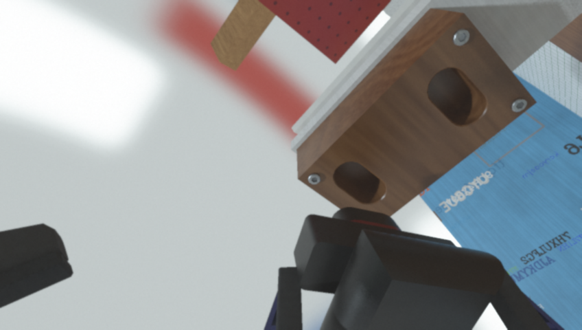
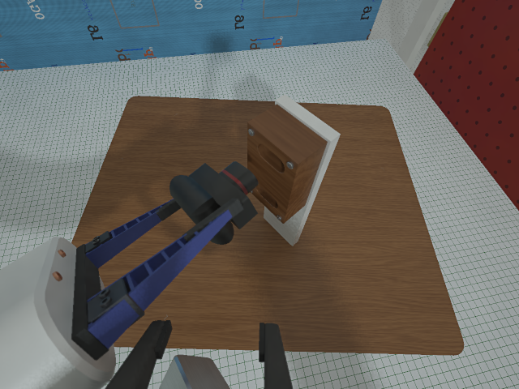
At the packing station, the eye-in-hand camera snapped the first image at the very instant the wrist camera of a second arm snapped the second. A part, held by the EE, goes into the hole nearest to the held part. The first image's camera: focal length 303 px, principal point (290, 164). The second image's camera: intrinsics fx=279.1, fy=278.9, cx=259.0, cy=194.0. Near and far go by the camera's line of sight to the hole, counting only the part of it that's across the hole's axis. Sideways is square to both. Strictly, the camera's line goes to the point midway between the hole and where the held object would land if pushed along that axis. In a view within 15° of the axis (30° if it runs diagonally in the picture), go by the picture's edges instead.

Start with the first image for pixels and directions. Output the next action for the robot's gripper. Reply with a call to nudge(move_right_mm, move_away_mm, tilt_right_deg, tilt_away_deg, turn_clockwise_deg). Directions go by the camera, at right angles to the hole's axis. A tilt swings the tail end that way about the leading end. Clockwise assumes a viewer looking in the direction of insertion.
nudge(4.8, -2.0, -9, 5, 23)
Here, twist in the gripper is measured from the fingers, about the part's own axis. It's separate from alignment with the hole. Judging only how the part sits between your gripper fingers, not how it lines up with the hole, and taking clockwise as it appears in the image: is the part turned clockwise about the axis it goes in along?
Yes
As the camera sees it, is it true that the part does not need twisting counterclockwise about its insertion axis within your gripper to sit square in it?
No
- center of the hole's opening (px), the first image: (360, 183)
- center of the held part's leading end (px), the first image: (361, 224)
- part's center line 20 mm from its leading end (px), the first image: (380, 257)
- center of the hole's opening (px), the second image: (270, 158)
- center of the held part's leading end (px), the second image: (246, 172)
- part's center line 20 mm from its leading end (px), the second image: (224, 190)
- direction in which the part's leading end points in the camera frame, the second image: [0.74, -0.64, 0.22]
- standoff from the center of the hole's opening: 24.2 mm
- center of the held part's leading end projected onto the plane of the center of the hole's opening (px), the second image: (271, 154)
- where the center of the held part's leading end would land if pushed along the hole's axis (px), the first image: (351, 190)
